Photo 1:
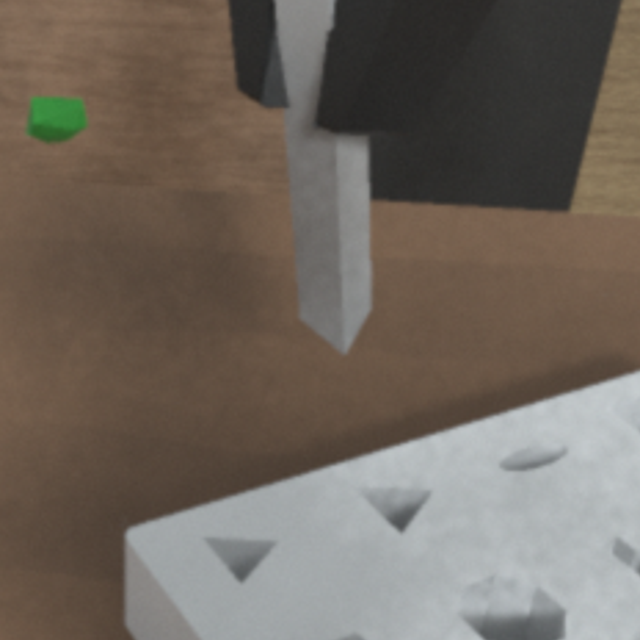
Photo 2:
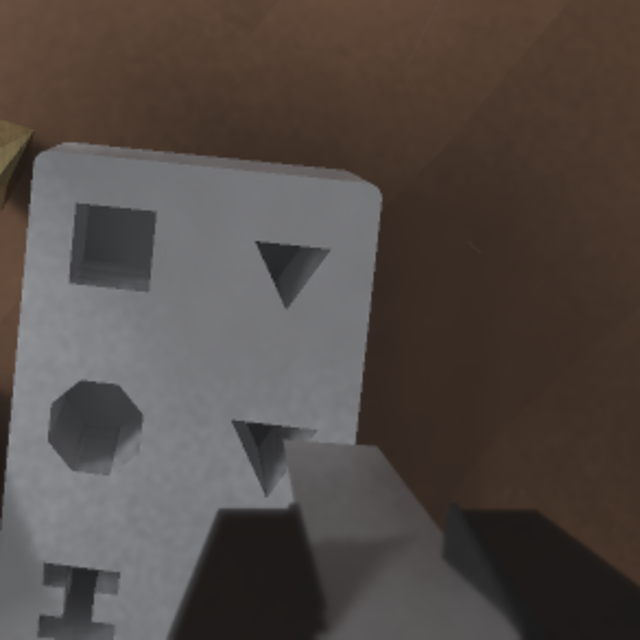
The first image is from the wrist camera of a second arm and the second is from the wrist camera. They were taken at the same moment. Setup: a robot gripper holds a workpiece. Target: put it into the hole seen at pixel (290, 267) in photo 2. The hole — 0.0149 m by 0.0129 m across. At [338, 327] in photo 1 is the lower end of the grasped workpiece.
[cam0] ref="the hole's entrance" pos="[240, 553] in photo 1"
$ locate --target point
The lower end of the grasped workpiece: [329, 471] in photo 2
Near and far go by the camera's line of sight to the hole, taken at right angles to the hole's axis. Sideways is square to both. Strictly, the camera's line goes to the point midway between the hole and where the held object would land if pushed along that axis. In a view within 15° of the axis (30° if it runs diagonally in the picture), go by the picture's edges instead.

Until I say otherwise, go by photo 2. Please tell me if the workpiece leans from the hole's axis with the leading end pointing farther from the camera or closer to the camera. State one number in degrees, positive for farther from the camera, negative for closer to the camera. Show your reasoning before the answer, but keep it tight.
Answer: If it were straight, the workpiece would be seen about 29° from end-on
It's seen about 13° from end-on
Its rear end leans 29 - 13 = 16° closer to the camera, so its leading end points farther from the camera
Answer: 16
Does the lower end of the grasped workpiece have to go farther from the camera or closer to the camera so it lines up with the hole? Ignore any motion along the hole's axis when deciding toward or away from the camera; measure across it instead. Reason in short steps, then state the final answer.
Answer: Photo 2: leading end at [329, 471], hole at [290, 267]
Photo 1: leading end at [338, 327], hole at [240, 553]
Let g be the gap along the axis, d the offset away from photo 2's camera, and s the offset to the right in photo 2
s ≈ -7.2 mm
In photo 2 it looks 26.1 mm out along the axis: 0.26 g + 0.96 d + 0.09 s = 26.1
In photo 1 it looks 40.7 mm out along the axis: 0.76 g + 0.58 d + 0.3 s = 40.7
Solving: g = 44.3 mm, d = 15.9 mm
Answer: closer
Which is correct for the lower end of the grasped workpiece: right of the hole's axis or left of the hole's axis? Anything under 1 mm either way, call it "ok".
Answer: left
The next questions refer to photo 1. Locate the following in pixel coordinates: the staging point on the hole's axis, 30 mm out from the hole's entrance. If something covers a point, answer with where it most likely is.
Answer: [252, 423]
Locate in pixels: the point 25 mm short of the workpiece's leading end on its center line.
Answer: [333, 209]
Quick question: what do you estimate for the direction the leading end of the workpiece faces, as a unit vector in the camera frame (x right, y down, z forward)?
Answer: [0.16, 0.66, 0.74]
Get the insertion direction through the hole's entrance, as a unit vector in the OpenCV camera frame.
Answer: [-0.02, 0.81, 0.59]
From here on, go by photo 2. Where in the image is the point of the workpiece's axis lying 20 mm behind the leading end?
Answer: [347, 515]
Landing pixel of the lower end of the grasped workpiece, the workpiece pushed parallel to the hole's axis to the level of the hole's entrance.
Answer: [288, 354]
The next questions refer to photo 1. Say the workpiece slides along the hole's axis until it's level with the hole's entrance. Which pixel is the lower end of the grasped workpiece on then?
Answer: [312, 525]
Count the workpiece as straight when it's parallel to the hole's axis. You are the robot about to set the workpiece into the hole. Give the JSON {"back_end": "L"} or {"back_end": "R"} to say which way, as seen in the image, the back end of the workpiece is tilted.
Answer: {"back_end": "L"}
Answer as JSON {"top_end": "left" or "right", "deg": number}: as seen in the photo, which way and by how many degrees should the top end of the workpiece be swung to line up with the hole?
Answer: {"top_end": "right", "deg": 8}
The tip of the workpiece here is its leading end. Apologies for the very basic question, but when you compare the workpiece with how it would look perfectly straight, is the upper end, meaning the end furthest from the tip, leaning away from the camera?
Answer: No
